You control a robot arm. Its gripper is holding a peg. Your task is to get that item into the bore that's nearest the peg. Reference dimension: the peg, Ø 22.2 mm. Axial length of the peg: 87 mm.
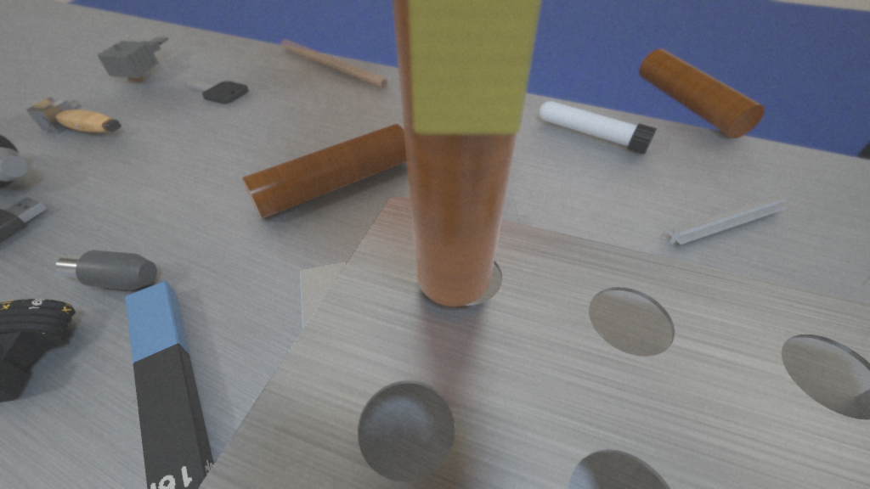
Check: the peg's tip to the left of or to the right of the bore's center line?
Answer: Left

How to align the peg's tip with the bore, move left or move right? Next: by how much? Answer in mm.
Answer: 3.5 mm right

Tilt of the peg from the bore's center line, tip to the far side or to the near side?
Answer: Far side

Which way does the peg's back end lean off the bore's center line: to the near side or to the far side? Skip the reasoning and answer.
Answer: Near side

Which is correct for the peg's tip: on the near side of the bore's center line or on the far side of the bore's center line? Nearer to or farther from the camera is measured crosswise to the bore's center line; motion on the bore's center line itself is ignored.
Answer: Near side

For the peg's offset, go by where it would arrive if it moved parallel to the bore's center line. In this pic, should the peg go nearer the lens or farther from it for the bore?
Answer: Farther

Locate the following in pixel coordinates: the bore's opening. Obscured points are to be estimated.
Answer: [465, 275]

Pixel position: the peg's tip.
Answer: [453, 273]

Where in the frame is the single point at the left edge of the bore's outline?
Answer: [428, 272]

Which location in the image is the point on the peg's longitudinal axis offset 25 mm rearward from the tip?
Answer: [456, 218]

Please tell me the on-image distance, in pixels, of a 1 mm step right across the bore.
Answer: 3.2

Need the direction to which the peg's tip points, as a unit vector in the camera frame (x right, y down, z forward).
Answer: [0.02, 0.60, 0.80]

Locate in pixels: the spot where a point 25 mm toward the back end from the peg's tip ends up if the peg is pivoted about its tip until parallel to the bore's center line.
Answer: [457, 211]

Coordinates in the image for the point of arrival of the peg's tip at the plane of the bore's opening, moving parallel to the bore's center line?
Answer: [453, 283]

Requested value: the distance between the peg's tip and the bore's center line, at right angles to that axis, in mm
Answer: 5.2
